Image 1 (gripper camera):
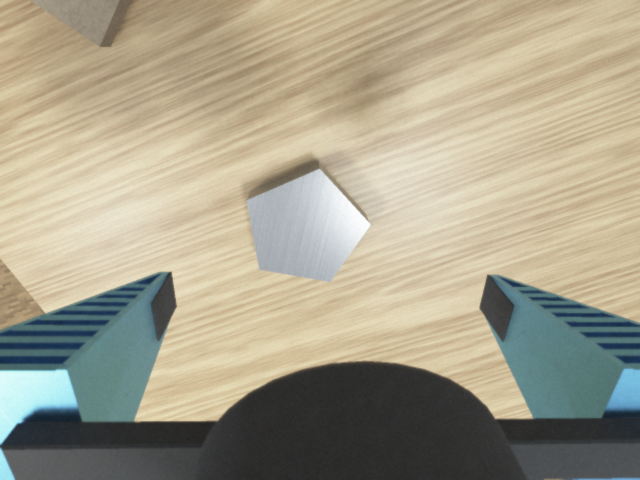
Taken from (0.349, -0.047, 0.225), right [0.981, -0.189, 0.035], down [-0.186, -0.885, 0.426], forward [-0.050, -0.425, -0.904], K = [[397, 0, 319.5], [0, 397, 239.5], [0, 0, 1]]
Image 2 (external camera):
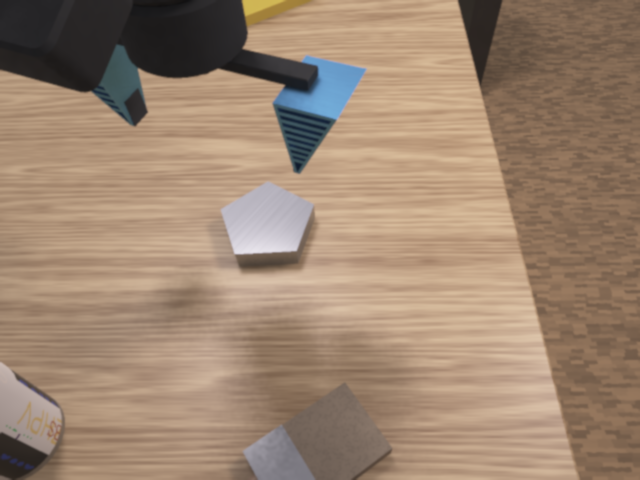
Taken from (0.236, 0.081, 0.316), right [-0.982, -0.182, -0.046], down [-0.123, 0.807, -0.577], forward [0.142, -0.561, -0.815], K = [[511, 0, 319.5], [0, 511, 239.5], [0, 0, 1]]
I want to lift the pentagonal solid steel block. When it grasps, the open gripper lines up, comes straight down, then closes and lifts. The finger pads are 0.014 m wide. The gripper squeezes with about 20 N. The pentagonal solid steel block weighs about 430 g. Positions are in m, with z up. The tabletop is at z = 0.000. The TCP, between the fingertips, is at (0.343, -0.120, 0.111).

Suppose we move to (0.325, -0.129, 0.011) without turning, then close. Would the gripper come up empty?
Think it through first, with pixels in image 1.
Open fingertips: (202, 214) and (382, 216)
Their height above the table: 0.011 m
Way in: clear.
The fingers overlap it by 0.006 m from their tips.
Width at the pads: 0.069 m
Once gripped, the pads press on it about 5° from head-on.
Weight: about 430 g
Center of mass: (305, 225), 0.008 m horizontally from the middle of where it's gripped
The pads can hold that.
Answer: No.

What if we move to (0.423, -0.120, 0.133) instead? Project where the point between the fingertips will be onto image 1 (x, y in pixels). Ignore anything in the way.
(619, 280)

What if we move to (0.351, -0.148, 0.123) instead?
(370, 373)

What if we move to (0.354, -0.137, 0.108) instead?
(369, 318)

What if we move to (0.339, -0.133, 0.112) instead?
(326, 323)
